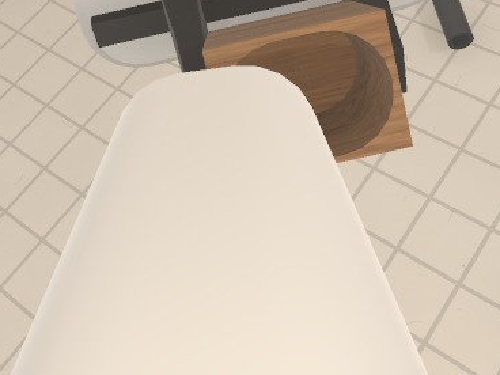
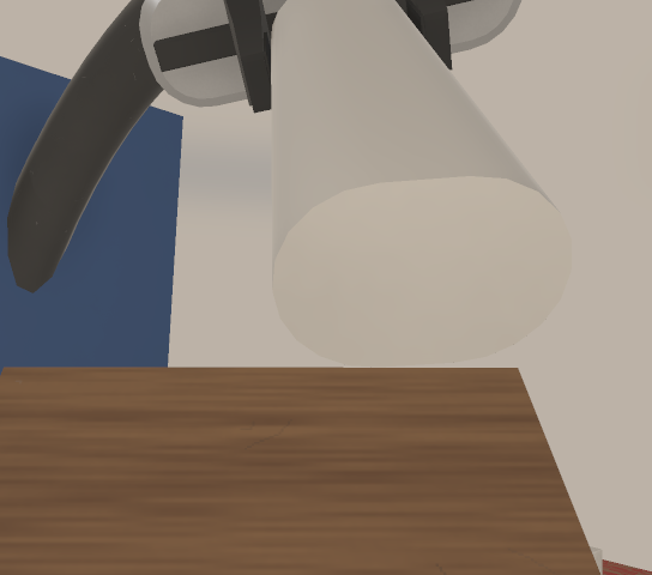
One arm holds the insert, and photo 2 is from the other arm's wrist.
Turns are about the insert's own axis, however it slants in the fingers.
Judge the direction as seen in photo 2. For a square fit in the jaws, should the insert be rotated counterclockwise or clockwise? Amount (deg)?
8° counterclockwise
